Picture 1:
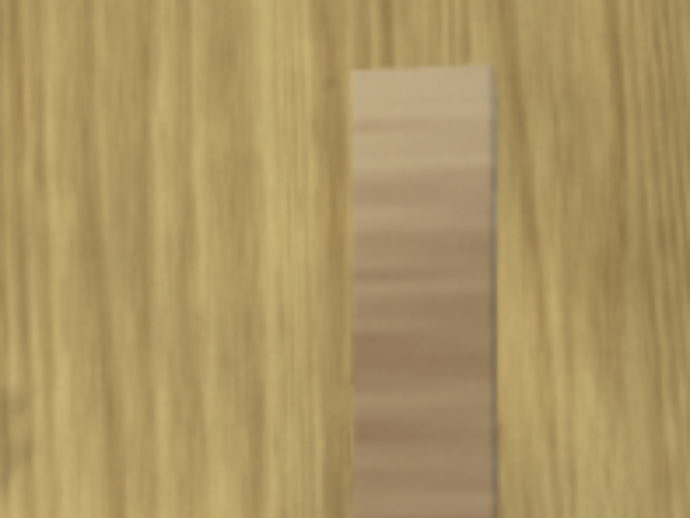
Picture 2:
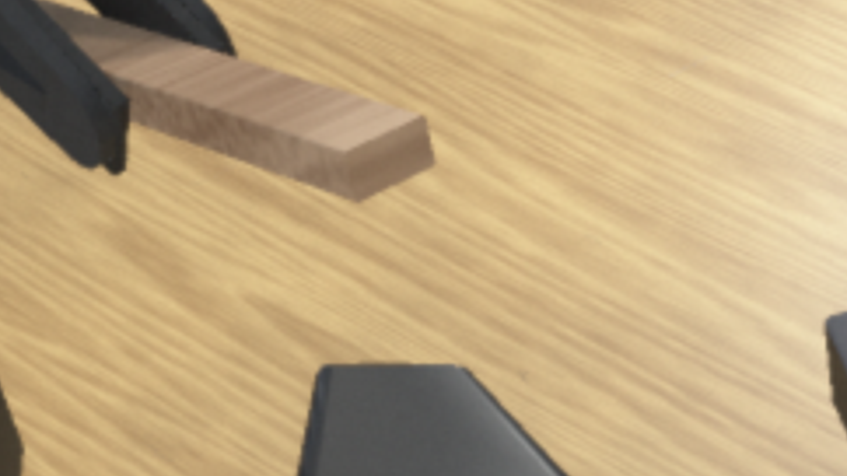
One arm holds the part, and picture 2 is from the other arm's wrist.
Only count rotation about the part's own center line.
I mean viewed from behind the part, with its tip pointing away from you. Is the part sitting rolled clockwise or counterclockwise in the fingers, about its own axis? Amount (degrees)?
7° counterclockwise
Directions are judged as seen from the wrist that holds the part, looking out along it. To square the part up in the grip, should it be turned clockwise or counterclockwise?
clockwise
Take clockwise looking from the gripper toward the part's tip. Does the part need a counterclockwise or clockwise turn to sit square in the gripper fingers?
clockwise
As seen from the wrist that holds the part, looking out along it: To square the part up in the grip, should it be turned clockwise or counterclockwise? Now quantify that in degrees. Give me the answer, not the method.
7° clockwise
